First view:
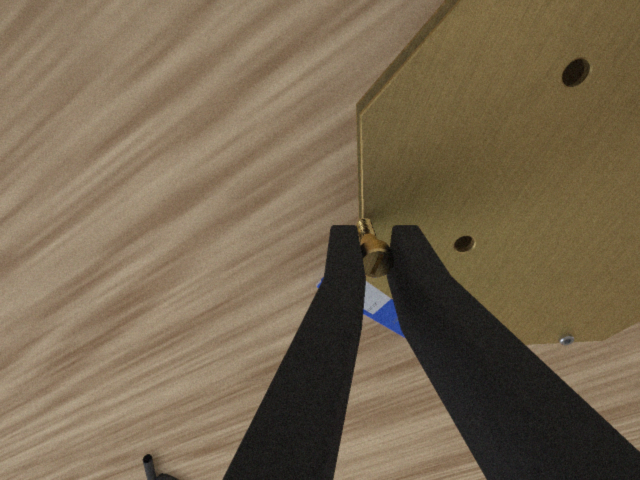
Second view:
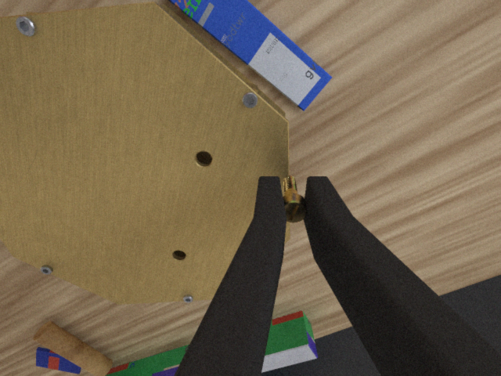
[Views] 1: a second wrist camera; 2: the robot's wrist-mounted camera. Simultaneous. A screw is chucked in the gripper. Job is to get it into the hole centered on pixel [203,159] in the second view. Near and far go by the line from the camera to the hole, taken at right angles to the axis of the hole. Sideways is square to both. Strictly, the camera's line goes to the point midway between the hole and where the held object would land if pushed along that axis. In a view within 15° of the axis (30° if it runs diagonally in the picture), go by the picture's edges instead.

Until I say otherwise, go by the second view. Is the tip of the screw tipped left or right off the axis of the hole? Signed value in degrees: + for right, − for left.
3

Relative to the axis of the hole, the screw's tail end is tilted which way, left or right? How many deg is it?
3 degrees left

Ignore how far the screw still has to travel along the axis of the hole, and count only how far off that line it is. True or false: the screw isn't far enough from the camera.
False

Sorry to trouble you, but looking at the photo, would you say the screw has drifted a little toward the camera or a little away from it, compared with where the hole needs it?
away
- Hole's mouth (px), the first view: (464, 244)
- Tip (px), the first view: (363, 224)
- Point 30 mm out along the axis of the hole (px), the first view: (504, 308)
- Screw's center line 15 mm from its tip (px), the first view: (372, 250)
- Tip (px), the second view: (289, 180)
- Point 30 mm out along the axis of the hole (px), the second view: (188, 200)
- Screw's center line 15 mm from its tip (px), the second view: (292, 201)
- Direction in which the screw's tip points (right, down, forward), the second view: [0.05, -0.53, 0.85]
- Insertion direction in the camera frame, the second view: [0.00, -0.51, 0.86]
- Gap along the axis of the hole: 2 mm
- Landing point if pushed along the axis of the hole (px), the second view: (288, 178)
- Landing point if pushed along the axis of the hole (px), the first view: (363, 222)

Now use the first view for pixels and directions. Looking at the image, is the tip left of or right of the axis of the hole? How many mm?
26 mm left

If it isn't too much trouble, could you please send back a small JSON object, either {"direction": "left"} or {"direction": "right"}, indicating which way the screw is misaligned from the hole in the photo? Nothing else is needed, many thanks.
{"direction": "left"}
